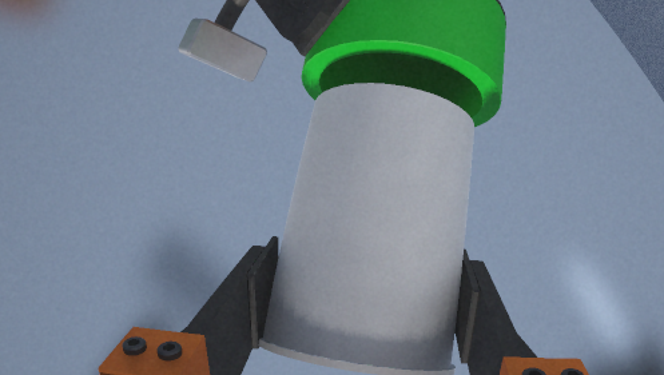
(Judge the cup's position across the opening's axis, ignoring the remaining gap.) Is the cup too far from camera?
No
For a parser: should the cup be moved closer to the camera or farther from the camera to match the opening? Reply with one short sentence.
It should be moved farther from the camera.
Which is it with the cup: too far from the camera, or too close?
Too close to the camera, 6.6 mm.
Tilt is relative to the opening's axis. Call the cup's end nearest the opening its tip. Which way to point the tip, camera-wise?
Away from the camera.
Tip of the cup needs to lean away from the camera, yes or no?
Yes
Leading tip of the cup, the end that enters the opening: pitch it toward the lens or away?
Away
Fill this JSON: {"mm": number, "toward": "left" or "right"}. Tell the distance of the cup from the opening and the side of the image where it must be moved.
{"mm": 0.8, "toward": "right"}
